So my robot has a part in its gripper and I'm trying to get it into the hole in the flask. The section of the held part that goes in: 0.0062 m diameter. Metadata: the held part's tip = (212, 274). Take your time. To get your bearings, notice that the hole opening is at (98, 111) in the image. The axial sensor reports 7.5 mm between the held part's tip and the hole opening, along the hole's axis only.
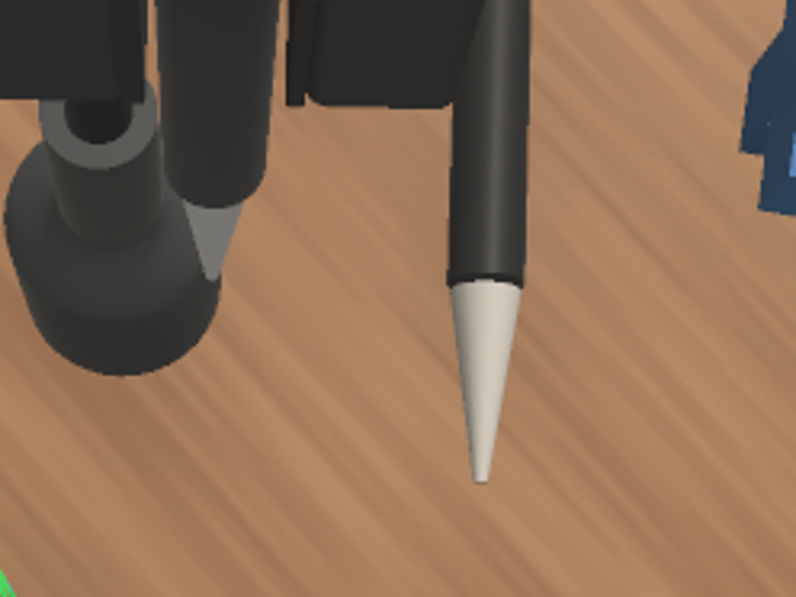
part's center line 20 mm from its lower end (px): (214, 178)
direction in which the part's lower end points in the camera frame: [-0.02, 0.24, 0.97]
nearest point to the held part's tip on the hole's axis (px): (93, 78)
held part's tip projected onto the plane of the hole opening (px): (211, 298)
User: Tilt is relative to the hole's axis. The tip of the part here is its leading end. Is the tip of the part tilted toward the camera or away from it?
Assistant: toward
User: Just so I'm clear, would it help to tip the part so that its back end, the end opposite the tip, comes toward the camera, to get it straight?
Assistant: Yes
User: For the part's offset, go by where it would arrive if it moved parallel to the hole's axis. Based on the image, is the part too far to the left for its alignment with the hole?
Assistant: No
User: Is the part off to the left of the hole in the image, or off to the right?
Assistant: It's off to the right.
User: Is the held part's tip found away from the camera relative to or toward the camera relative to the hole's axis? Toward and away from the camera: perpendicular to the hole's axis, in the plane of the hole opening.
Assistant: toward
